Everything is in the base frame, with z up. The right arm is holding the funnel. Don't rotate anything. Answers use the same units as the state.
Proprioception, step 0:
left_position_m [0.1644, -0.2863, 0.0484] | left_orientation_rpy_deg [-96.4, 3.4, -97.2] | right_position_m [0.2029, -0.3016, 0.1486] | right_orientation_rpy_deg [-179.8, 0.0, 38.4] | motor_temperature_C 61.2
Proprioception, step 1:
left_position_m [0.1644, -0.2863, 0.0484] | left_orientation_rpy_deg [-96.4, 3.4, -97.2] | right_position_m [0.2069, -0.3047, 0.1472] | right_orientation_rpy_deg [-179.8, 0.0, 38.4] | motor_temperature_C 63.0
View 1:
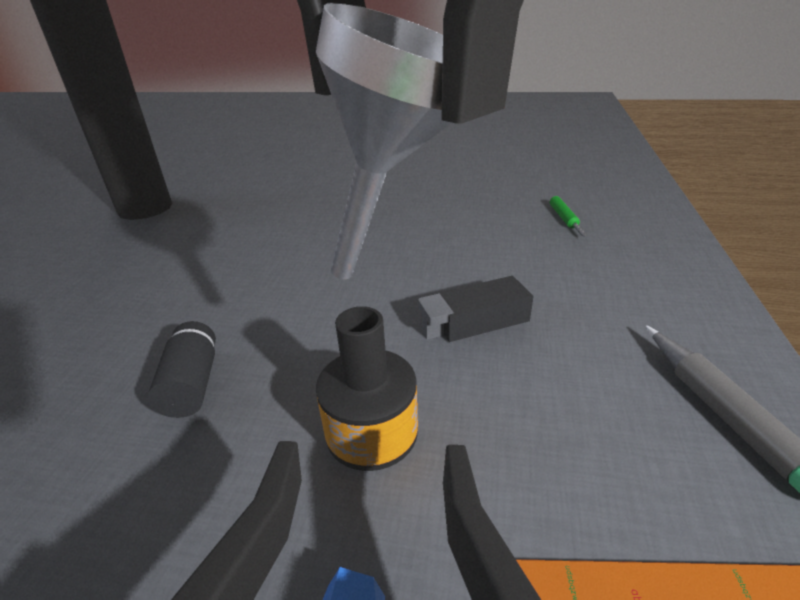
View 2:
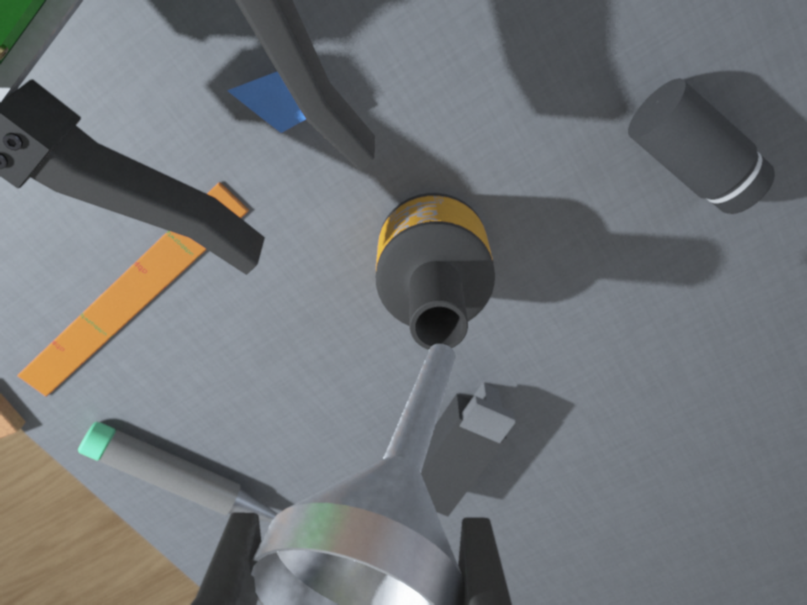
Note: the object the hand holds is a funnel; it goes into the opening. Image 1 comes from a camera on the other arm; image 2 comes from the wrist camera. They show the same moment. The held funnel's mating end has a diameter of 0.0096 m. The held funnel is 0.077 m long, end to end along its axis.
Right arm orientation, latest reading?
[-179.8, 0.0, 38.4]
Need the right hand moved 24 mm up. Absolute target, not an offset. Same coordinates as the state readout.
[0.2069, -0.3047, 0.1712]
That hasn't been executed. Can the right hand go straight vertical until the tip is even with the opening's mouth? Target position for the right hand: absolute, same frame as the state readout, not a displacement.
[0.2069, -0.3047, 0.1229]
